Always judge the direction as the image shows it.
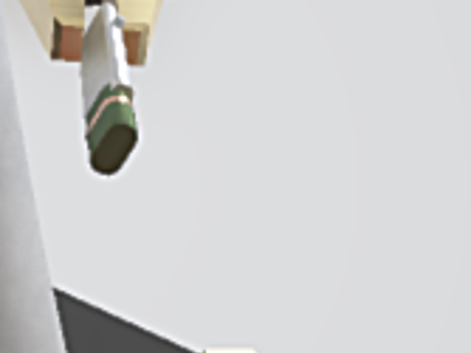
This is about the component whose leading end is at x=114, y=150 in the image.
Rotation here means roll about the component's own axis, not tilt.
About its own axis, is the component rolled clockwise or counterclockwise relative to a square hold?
Clockwise
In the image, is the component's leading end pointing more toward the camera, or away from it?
Toward
